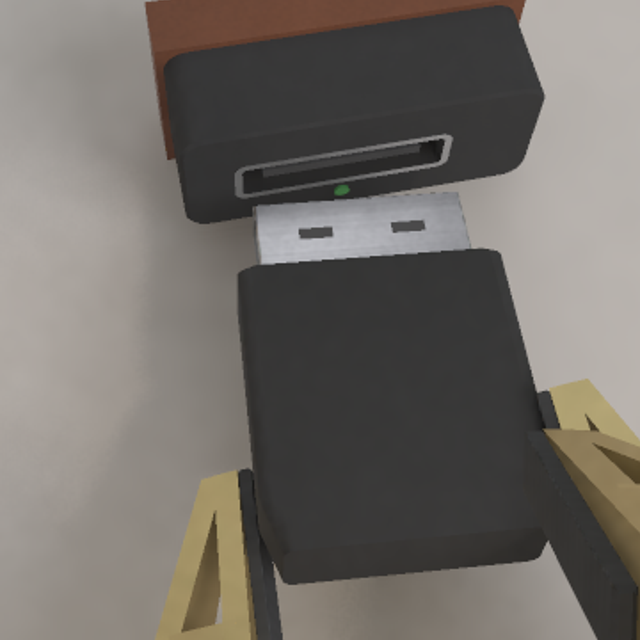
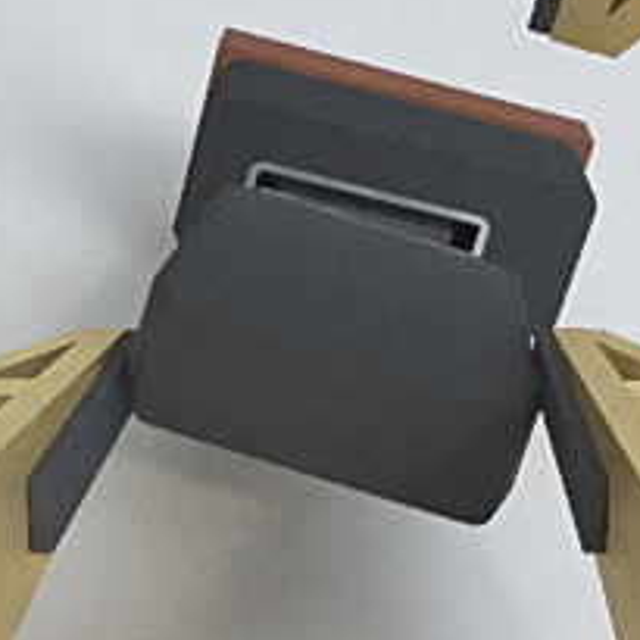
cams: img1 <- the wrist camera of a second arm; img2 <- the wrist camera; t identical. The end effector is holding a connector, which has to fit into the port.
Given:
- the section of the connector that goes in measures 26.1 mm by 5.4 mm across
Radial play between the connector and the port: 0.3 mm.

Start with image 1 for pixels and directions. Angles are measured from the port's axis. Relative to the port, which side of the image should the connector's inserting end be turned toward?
Left
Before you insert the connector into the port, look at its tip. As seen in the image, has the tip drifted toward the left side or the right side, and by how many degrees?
The right side, 4 degrees
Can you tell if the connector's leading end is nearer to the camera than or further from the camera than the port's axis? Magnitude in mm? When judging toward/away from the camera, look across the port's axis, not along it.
0 mm
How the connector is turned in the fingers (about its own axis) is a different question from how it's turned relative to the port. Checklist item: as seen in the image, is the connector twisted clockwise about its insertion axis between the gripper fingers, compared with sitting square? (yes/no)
Yes
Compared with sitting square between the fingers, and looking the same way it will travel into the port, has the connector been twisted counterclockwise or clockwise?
clockwise
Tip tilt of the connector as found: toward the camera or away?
As found, the tip is tilted 9° away from the camera.
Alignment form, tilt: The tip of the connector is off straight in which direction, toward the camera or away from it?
The tip is off straight by 9° away from the camera.
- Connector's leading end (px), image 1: (355, 210)
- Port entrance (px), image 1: (343, 166)
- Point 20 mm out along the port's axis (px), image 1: (379, 304)
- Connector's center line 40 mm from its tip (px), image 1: (407, 506)
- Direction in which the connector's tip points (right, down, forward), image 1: [-0.11, -0.77, 0.62]
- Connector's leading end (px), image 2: (364, 243)
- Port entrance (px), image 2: (364, 220)
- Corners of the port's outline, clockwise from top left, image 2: (258, 168), (482, 225), (467, 270), (246, 215)
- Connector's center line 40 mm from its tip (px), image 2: (333, 388)
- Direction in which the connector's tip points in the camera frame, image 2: [0.03, -0.14, 0.99]
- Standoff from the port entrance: 7 mm
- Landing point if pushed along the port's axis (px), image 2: (364, 218)
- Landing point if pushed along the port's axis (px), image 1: (343, 165)
